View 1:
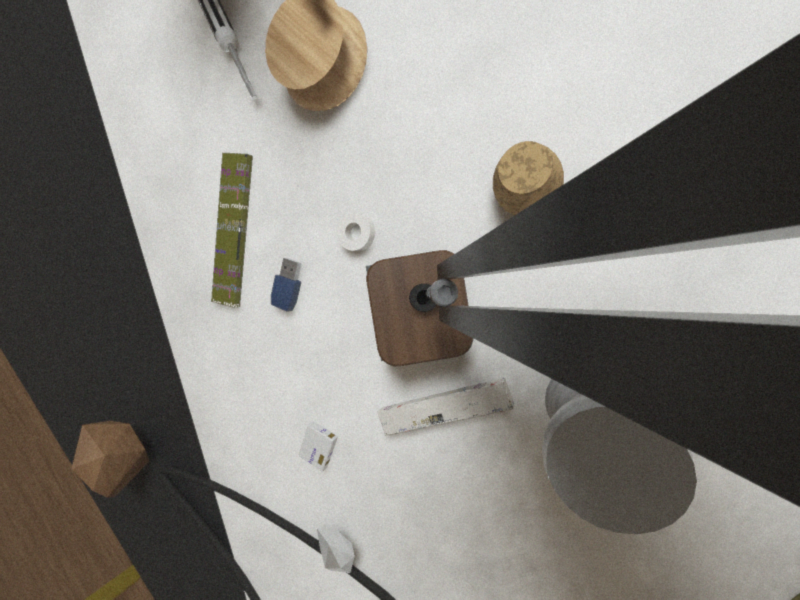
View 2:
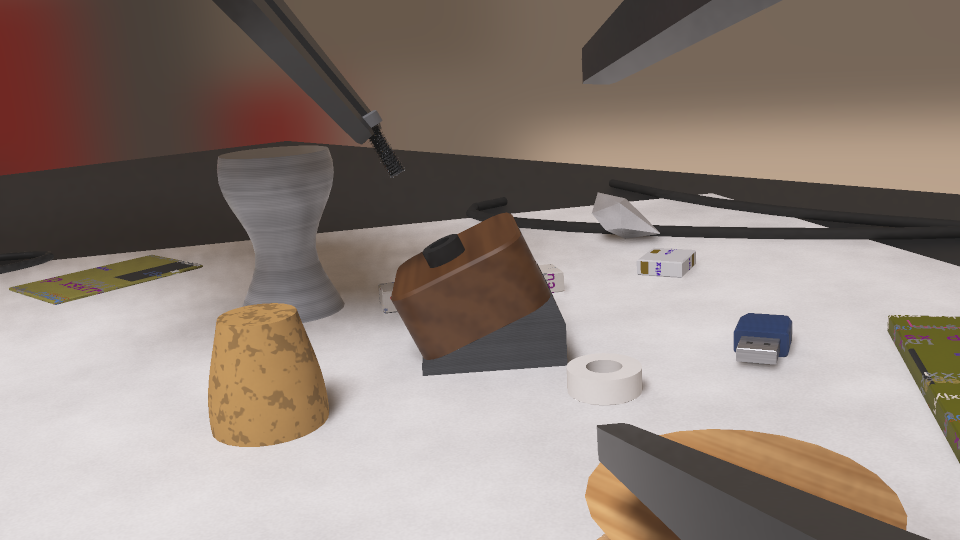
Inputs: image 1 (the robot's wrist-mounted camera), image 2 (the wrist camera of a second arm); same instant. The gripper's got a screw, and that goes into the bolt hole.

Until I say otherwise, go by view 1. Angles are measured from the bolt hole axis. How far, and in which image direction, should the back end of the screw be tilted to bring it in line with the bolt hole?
3° to the left
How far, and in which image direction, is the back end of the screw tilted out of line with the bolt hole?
3° to the right
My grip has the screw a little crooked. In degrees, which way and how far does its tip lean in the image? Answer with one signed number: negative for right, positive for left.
3°
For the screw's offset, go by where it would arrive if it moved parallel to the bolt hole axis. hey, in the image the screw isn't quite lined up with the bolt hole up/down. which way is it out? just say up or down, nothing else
up
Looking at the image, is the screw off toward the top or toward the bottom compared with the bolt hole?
It's off toward the top of the image.
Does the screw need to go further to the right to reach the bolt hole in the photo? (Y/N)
N
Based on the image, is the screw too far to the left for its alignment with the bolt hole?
No
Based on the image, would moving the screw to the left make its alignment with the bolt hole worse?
No
